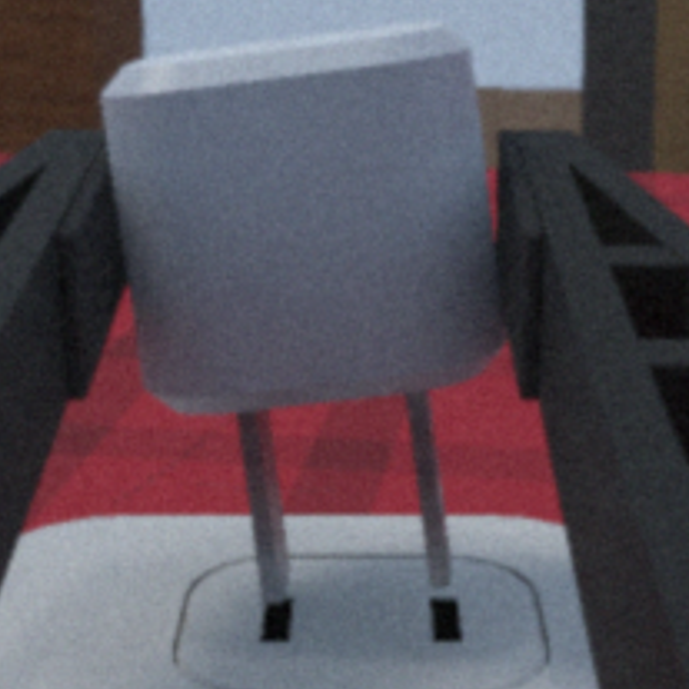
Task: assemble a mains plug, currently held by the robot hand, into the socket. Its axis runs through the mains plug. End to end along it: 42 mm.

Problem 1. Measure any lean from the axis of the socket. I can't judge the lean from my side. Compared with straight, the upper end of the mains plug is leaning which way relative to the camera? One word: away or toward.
away
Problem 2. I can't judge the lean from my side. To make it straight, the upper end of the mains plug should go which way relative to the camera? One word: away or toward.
toward
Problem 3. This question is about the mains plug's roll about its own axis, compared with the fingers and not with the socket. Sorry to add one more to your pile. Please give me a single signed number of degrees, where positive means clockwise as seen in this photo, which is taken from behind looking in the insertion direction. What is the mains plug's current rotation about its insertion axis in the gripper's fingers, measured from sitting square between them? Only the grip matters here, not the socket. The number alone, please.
3.3
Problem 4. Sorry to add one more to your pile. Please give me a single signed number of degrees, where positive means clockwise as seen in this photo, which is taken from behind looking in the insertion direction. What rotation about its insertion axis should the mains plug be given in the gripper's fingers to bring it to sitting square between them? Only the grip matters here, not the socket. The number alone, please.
-3.3
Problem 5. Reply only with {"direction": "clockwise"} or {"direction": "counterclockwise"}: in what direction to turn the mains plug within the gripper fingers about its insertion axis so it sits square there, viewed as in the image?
{"direction": "counterclockwise"}
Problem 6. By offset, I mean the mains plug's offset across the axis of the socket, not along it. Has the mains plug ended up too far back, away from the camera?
Yes
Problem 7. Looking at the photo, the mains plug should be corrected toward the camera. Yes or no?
Yes
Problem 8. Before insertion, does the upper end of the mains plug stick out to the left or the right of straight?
left
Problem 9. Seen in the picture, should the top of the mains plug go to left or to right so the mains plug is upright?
right
